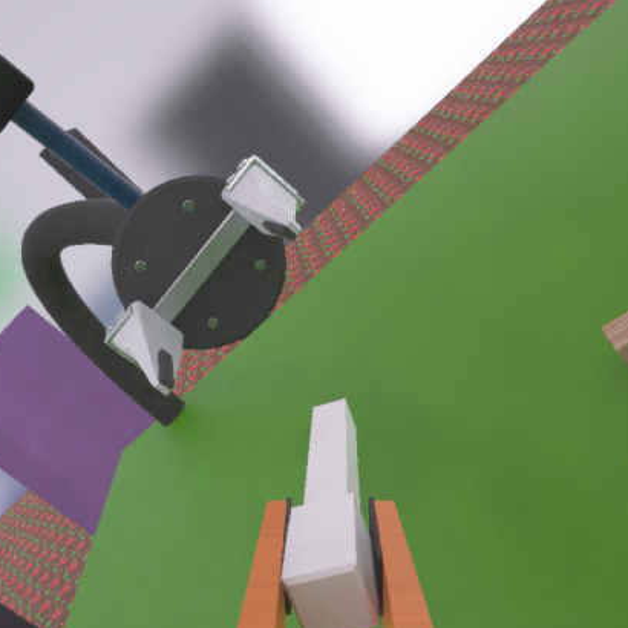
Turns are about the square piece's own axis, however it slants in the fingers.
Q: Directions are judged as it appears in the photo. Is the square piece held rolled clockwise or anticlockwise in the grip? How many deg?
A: anticlockwise, 17 degrees

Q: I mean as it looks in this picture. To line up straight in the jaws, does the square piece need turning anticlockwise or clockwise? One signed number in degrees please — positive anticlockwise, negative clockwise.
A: -17

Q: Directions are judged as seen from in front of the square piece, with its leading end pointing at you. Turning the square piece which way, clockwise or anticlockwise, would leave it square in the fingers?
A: anticlockwise
